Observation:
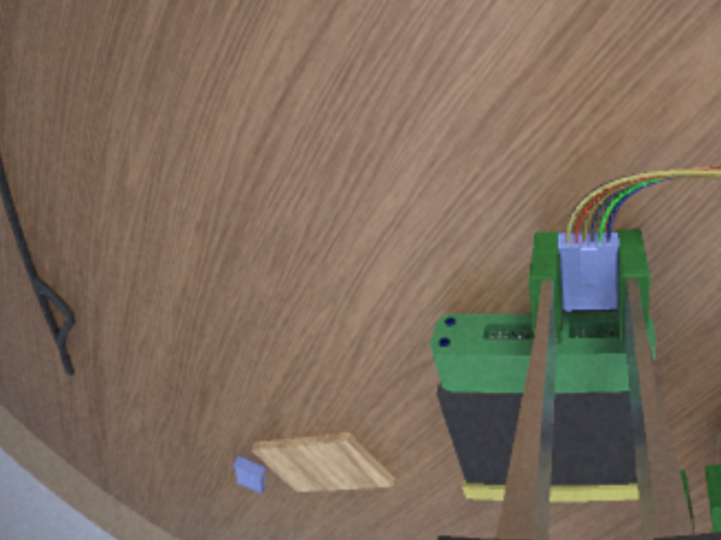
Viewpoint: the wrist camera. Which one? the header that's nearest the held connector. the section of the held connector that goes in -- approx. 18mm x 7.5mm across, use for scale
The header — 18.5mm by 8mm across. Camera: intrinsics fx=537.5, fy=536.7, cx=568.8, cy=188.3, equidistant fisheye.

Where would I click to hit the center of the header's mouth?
(594, 330)

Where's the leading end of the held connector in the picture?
(589, 303)

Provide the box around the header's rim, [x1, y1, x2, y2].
[568, 321, 621, 338]

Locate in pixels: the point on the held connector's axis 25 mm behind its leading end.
(588, 241)

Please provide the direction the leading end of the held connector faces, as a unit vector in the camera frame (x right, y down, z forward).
[0.04, 0.89, 0.46]

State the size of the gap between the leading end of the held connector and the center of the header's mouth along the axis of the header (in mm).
13 mm

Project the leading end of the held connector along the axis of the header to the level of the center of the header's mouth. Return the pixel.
(590, 330)

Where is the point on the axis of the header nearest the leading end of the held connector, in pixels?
(593, 303)

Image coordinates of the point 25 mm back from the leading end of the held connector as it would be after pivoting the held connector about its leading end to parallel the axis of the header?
(588, 241)

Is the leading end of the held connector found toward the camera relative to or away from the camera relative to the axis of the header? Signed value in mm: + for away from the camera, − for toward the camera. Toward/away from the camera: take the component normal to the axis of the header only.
0

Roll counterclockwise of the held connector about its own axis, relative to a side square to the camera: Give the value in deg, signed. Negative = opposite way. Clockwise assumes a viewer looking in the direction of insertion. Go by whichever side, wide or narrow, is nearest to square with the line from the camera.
0
